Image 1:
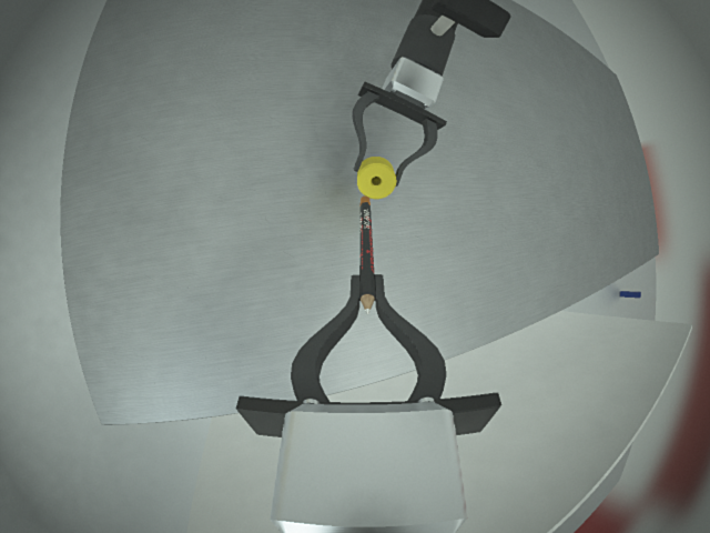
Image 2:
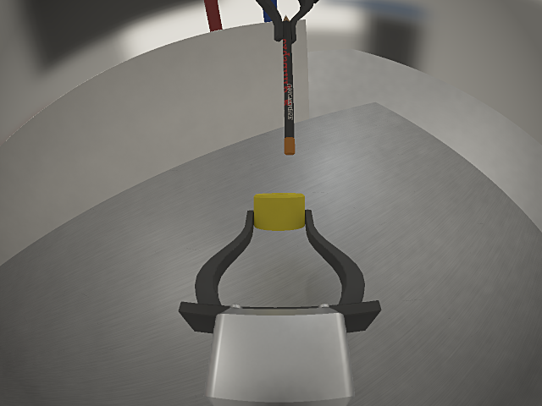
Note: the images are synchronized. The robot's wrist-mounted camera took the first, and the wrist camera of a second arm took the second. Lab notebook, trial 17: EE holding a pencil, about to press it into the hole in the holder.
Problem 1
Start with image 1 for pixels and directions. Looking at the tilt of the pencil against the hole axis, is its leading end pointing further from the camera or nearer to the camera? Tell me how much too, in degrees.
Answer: further, 2°

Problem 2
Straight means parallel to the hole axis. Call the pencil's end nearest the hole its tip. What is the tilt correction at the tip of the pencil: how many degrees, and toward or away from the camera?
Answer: 2° toward the camera

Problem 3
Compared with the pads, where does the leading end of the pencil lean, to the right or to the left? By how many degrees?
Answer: 0°

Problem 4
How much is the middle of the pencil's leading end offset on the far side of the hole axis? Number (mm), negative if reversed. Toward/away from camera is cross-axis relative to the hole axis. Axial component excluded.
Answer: 4
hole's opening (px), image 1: (376, 181)
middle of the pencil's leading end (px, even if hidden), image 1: (365, 199)
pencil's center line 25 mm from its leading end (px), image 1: (365, 213)
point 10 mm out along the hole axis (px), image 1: (376, 185)
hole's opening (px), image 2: (280, 193)
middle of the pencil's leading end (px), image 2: (289, 154)
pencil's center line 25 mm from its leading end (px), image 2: (289, 121)
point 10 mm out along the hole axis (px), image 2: (280, 179)
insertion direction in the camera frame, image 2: [0.02, 1.00, 0.09]
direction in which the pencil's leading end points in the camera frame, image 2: [0.01, 0.99, 0.12]
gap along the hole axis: 28 mm
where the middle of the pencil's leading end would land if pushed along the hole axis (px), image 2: (290, 193)
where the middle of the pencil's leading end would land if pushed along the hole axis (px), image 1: (364, 186)

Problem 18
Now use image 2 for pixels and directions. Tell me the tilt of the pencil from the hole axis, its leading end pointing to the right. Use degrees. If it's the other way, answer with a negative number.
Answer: -1

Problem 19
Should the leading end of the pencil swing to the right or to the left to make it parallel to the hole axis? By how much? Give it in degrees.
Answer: right, 1°

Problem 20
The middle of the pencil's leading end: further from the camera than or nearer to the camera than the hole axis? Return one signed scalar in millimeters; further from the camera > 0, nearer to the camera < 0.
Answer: 9

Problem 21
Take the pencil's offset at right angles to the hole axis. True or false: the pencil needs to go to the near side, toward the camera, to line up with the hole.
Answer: True
